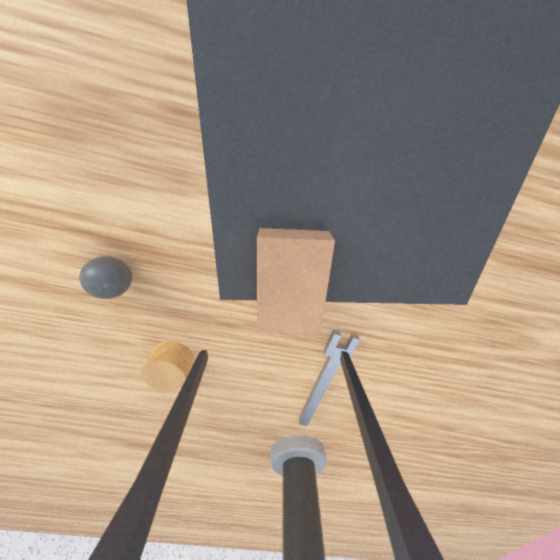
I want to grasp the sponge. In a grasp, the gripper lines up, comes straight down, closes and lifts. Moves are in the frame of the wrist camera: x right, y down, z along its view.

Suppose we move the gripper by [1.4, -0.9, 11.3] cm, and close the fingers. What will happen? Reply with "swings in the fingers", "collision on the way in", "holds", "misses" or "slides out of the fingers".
holds

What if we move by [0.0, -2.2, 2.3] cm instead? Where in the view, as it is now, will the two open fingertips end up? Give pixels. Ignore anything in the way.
[218, 310] and [331, 311]

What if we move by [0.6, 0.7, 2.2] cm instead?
[226, 353] and [340, 354]
